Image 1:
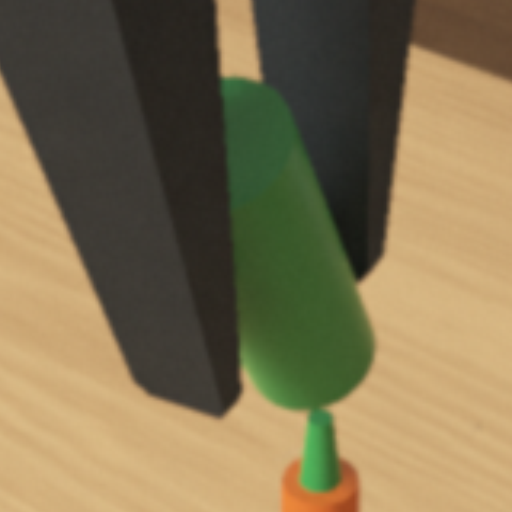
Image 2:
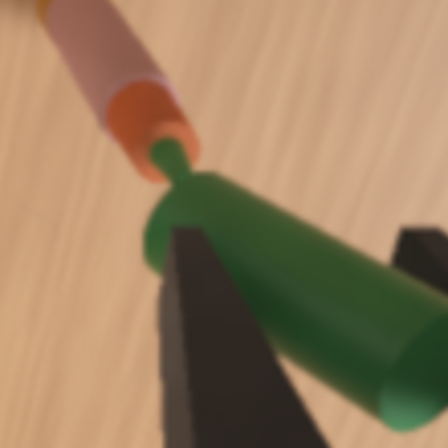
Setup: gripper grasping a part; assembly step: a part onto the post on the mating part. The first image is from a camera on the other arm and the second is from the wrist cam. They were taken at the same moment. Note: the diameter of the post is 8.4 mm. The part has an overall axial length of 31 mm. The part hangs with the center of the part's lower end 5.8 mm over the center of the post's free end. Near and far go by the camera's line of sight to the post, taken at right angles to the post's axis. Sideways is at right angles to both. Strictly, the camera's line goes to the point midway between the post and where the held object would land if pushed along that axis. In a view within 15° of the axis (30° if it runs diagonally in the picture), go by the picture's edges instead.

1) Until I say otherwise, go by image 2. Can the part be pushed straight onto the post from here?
Not yet. Tilt the part's tail end 21.0° to the left and 15.8° nearer to the camera, pivoting on its leading end. Shift the part 2 mm to the right and 1 mm nearer to the camera. Then slide it straight on.
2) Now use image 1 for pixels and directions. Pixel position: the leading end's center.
(311, 353)
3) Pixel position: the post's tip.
(320, 417)
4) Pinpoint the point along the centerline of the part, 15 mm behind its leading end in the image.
(269, 262)
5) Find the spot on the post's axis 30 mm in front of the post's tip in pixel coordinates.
(320, 120)
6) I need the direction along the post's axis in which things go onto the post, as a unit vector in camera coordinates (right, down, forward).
[0.00, 0.67, 0.74]
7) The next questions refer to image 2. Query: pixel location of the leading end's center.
(186, 223)
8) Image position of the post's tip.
(186, 183)
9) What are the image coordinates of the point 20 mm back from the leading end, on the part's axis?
(337, 314)
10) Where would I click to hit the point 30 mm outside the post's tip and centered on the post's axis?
(282, 334)
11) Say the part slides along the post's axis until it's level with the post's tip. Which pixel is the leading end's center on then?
(171, 198)
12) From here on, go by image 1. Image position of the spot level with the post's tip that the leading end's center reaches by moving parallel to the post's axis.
(311, 403)
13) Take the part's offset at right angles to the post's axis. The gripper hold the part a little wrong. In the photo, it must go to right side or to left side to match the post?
Right side
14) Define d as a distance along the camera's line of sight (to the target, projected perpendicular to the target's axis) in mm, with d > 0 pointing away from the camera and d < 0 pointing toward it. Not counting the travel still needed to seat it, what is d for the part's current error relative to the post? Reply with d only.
2
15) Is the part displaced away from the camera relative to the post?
Yes
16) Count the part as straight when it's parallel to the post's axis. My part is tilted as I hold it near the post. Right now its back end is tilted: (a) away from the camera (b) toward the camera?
b
